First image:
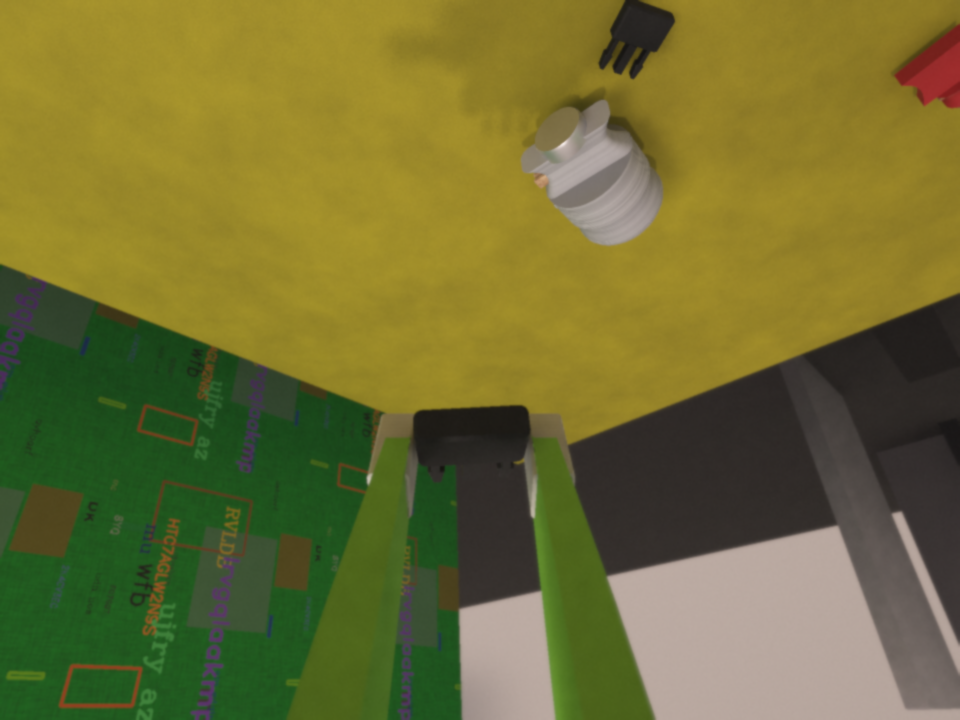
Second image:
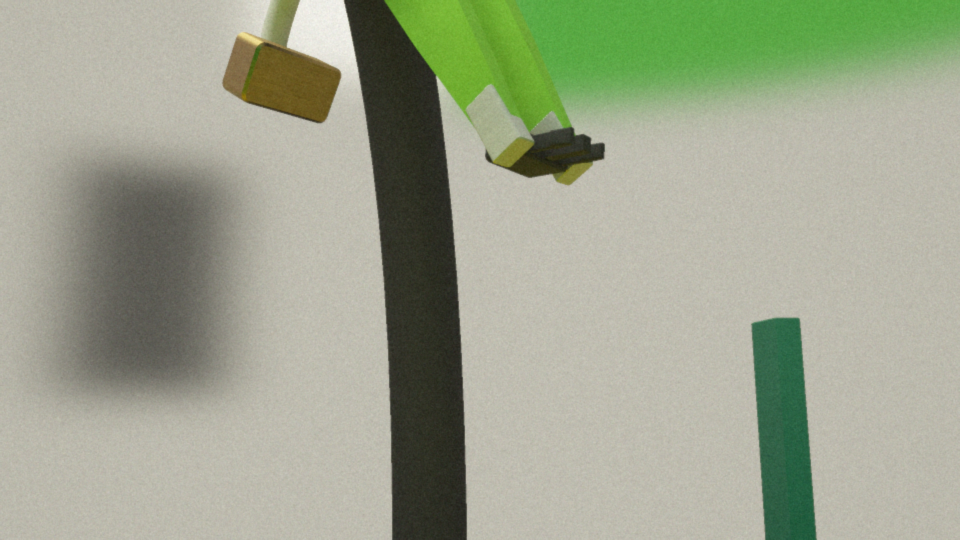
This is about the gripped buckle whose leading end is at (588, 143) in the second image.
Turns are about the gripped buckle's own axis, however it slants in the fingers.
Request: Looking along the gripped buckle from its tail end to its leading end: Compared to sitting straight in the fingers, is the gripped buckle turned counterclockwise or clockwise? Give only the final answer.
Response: counterclockwise
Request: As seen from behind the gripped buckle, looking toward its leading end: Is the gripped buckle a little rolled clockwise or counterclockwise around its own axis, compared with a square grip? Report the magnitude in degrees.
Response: 4° counterclockwise
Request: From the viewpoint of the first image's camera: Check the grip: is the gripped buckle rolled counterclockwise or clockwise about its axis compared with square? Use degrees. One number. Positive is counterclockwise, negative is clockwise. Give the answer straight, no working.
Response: 4
